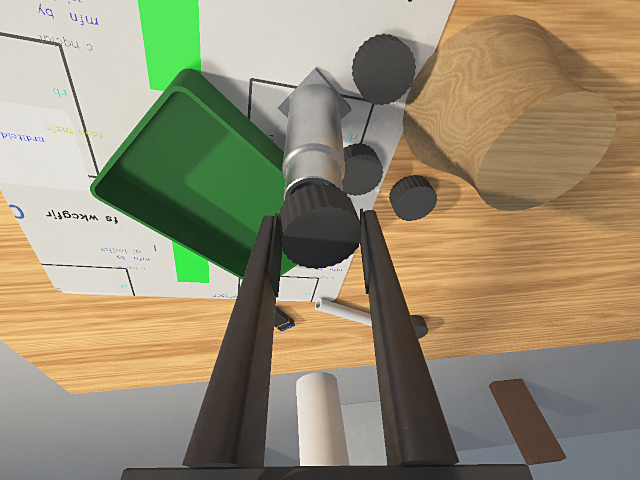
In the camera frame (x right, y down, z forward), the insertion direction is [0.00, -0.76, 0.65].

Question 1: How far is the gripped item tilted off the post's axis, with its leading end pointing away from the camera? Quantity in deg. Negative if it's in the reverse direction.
+7

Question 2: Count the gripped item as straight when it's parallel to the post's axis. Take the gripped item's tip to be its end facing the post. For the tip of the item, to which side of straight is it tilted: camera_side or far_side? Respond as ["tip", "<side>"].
["tip", "far_side"]

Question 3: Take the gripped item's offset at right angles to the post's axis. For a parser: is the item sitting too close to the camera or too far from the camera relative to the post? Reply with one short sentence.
It is too far from the camera.

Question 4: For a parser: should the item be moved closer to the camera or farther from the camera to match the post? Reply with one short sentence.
It should be moved closer to the camera.

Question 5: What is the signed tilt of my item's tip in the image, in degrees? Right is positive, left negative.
-9°

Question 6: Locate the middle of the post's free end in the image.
(313, 200)

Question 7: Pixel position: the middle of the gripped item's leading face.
(316, 216)

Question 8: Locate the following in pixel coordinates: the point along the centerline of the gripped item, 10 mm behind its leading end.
(320, 230)

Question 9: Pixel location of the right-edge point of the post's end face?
(342, 200)

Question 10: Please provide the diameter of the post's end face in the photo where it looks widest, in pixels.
57

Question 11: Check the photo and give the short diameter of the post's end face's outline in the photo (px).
43

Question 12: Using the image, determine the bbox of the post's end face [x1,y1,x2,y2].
[285, 177, 342, 220]

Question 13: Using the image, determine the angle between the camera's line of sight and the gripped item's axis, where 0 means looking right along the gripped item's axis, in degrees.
39

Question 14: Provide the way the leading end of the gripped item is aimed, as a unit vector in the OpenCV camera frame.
[-0.17, -0.67, 0.72]

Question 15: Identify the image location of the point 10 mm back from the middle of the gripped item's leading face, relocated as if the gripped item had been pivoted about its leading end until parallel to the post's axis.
(316, 232)

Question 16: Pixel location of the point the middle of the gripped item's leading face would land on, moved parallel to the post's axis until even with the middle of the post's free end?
(316, 202)
